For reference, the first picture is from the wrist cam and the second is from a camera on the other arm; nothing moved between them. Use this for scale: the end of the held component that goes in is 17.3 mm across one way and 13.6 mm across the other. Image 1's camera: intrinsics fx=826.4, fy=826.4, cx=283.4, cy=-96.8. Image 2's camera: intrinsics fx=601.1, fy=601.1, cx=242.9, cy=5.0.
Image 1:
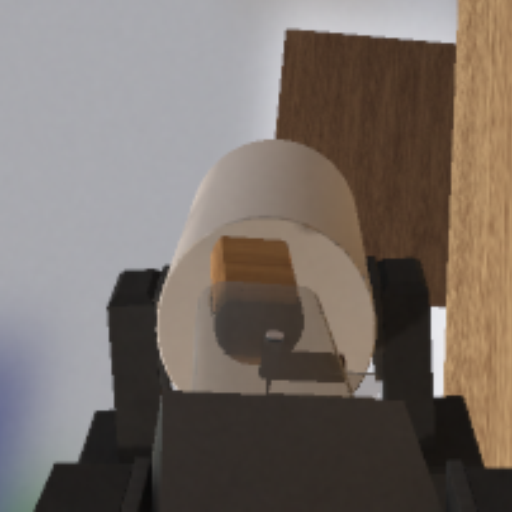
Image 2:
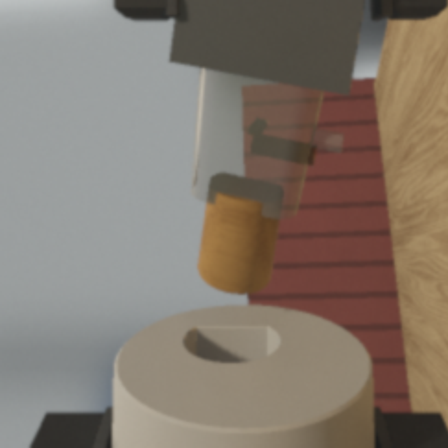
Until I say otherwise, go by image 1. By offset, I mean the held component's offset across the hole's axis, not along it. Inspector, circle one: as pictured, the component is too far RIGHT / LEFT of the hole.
Left
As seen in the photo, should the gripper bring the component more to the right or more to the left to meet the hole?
It should bring it more to the right.
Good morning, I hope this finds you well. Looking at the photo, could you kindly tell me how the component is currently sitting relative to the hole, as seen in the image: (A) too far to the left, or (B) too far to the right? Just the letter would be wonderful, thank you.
A
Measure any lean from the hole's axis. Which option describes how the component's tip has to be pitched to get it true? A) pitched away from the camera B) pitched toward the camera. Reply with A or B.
A
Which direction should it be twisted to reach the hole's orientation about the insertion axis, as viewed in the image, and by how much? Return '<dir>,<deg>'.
counterclockwise,12
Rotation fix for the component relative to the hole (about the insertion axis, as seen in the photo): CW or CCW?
CCW
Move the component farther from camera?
Yes
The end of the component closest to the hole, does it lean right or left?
It leans left.
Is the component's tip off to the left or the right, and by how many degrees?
The left, 10°
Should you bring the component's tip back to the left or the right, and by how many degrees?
The right, 10°
